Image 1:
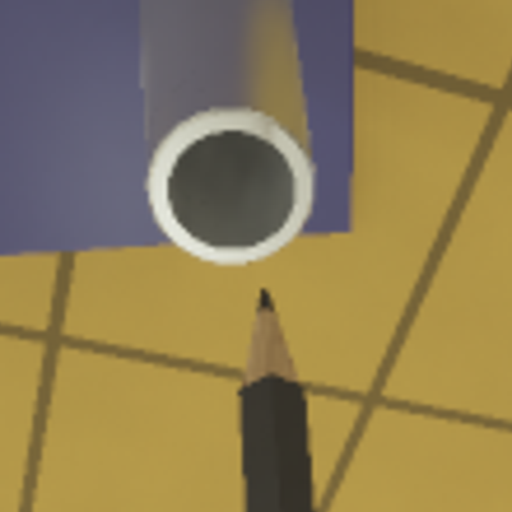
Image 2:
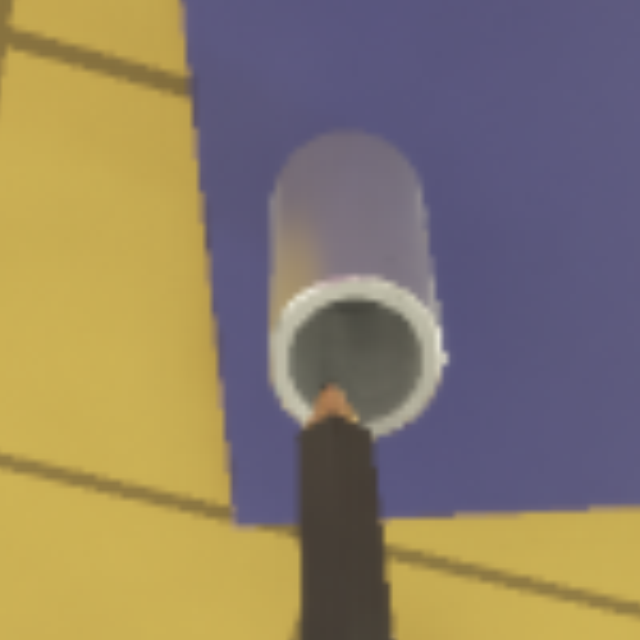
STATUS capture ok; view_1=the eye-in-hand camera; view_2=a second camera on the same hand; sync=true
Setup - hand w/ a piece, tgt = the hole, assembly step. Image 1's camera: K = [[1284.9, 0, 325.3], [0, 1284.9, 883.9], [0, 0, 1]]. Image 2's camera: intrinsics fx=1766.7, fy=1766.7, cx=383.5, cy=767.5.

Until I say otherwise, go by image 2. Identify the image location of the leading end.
(330, 383)
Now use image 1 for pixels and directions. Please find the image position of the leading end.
(264, 291)
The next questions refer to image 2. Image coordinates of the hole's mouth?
(355, 362)
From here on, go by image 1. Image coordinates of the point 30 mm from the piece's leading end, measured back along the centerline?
(279, 506)
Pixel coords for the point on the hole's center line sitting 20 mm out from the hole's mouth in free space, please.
(242, 315)
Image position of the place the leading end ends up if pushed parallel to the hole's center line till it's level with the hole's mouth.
(257, 220)
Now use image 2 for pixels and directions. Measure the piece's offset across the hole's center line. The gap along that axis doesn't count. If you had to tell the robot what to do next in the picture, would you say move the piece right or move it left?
I'd say move it right.
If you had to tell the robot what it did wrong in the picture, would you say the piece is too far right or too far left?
I'd say it's too far left.
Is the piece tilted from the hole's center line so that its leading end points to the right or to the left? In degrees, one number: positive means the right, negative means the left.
-1
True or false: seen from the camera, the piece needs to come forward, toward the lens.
False
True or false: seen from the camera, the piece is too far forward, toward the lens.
True
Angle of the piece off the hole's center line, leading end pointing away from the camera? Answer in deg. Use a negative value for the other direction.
3
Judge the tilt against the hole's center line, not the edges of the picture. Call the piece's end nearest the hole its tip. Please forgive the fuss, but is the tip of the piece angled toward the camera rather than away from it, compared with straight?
No
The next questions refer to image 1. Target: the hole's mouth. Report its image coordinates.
(232, 192)
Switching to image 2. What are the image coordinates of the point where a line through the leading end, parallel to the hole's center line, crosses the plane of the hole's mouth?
(328, 331)
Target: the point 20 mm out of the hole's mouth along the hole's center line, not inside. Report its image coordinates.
(360, 452)
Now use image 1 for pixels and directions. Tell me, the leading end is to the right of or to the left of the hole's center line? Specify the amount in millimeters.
right, 2.6 mm
